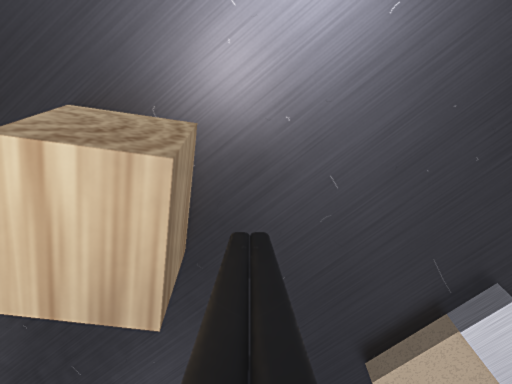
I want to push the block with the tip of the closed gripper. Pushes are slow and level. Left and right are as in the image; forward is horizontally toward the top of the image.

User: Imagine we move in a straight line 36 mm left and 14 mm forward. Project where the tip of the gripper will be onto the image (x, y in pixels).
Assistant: (132, 199)

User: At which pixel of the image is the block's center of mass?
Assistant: (109, 206)

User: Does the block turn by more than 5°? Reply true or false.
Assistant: true

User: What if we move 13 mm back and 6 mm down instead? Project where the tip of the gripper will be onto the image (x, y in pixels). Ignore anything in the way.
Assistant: (249, 267)
